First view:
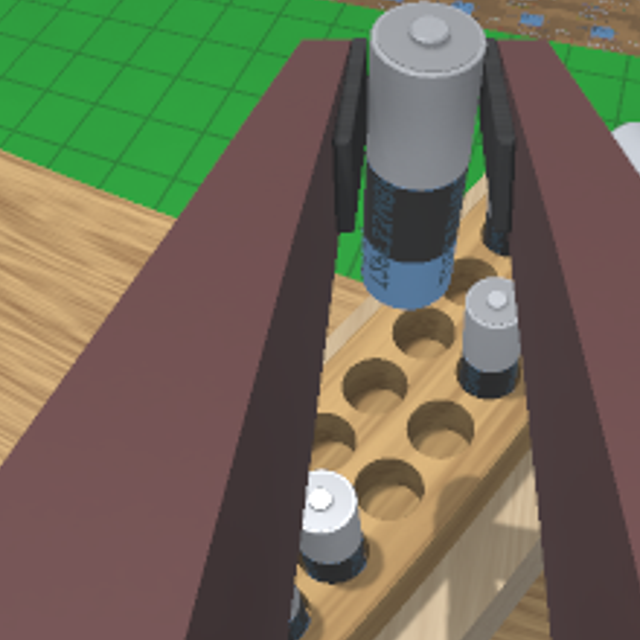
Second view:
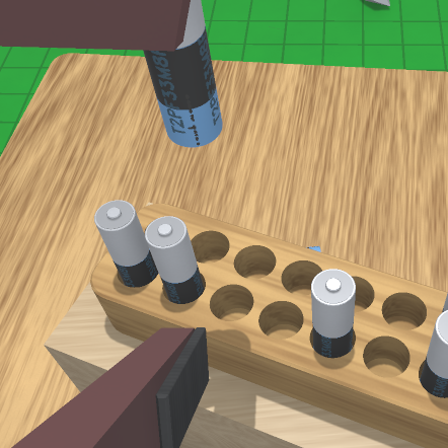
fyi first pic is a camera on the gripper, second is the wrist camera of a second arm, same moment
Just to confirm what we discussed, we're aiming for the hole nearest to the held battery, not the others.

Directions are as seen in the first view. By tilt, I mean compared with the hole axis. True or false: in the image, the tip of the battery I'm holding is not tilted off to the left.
False
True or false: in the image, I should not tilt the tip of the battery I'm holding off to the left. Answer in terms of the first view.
True
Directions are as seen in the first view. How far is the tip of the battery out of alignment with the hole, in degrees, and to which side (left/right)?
4 degrees, left
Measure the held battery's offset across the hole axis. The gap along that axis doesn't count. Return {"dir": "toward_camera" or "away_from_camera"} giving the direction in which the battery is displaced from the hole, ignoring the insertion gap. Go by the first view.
{"dir": "away_from_camera"}
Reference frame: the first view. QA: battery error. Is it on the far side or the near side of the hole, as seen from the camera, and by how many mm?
Far side, 0.9 mm
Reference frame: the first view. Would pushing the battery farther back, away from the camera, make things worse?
Yes
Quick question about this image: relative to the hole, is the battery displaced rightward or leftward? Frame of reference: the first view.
It's displaced rightward.
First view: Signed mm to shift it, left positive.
4.9 mm
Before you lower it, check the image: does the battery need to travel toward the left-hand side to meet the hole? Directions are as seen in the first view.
Yes
